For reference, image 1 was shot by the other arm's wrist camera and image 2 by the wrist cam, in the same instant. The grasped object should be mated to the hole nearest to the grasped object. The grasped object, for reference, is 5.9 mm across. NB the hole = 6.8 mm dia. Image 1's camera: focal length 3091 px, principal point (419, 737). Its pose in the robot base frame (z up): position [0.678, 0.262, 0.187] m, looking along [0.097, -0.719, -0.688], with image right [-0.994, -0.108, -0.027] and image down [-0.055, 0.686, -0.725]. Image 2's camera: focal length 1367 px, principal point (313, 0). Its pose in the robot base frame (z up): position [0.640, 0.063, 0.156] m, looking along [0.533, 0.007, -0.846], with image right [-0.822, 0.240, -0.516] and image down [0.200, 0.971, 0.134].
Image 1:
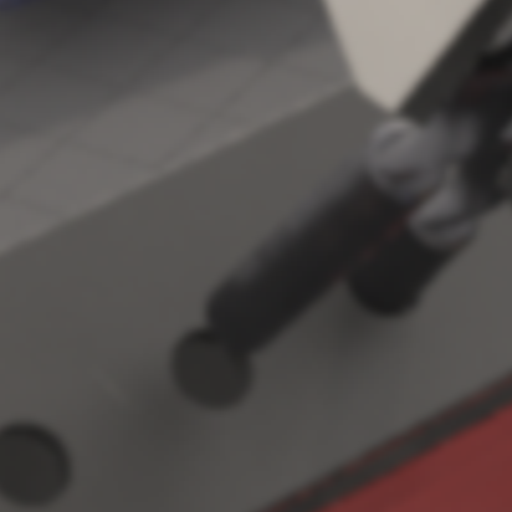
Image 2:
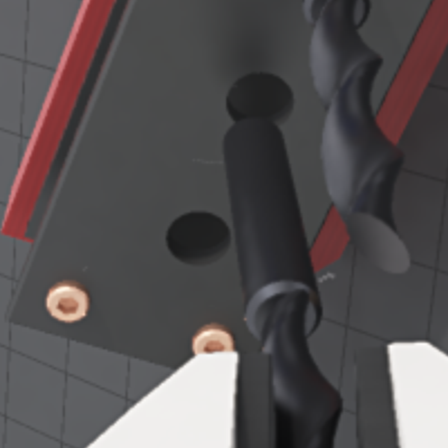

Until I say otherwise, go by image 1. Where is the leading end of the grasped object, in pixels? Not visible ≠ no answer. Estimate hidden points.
(237, 320)

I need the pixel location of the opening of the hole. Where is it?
(212, 368)

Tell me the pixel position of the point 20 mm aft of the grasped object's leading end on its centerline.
(354, 212)

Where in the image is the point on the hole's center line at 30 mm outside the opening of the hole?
(351, 205)

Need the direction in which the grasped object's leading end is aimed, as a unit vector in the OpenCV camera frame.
[-0.45, 0.26, 0.85]

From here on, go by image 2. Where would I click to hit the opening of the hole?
(260, 102)

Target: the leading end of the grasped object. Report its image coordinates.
(253, 142)

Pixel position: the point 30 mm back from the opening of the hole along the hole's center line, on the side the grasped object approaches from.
(268, 284)

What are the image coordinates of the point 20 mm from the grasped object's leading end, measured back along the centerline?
(273, 256)

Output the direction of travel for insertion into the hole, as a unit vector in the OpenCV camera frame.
[-0.06, -0.42, 0.91]

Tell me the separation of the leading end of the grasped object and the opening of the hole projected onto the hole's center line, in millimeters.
7.9

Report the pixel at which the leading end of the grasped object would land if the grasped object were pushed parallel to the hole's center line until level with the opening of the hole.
(251, 101)

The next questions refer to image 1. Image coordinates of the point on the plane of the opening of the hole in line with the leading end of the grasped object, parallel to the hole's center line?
(204, 360)

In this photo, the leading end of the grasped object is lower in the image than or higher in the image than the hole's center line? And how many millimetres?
0.6 mm higher

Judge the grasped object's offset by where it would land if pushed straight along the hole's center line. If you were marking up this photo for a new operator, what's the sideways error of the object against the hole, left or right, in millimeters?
Left, 0.7 mm

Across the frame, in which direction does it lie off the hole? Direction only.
left

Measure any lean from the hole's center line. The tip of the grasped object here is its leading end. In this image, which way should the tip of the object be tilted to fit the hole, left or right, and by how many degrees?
Right, 4.8 degrees

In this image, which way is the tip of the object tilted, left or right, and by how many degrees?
Left, 4.8 degrees
